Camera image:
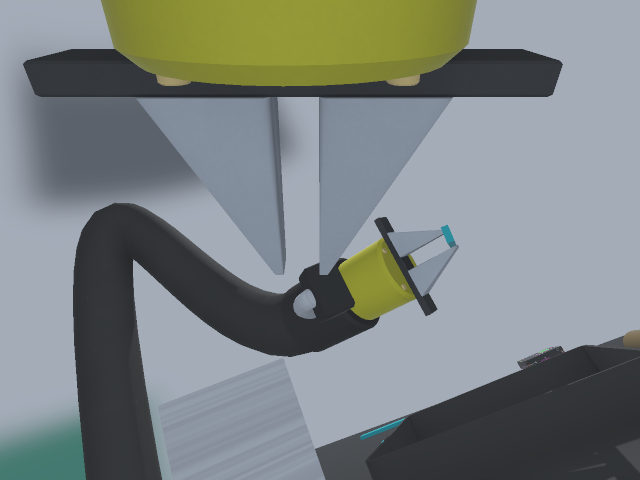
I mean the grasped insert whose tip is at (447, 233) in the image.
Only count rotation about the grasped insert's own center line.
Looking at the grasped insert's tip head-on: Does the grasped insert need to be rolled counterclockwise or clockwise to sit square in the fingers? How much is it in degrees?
7 degrees counterclockwise
